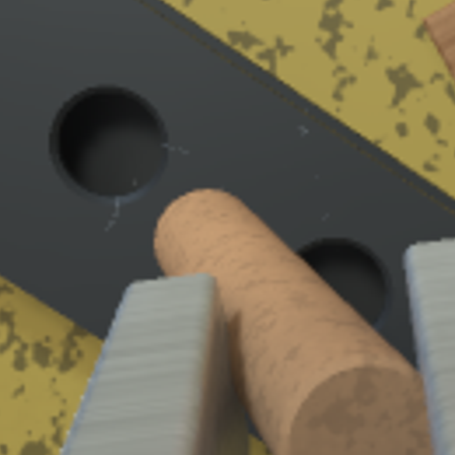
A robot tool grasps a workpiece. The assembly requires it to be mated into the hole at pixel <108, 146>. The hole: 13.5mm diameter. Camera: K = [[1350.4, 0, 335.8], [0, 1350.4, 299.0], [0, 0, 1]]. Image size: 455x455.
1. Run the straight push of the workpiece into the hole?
Not yet. Tilt the workpiece's back end 15.3 degrees left, pivoting on its tip. Shift the workpiece 15.3 mm left and 5.7 mm up in the image. Then guide it straight in.
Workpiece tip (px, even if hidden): [206, 240]
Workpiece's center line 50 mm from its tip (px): [323, 388]
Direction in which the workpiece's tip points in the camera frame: [-0.26, -0.25, 0.93]
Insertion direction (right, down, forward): [0.01, -0.25, 0.97]

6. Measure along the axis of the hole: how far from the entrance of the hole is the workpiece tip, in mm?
Unclear from nearly end-on: probably 16 to 34 mm. A side view would settle it.
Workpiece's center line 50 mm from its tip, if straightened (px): [134, 387]
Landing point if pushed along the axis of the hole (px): [230, 190]
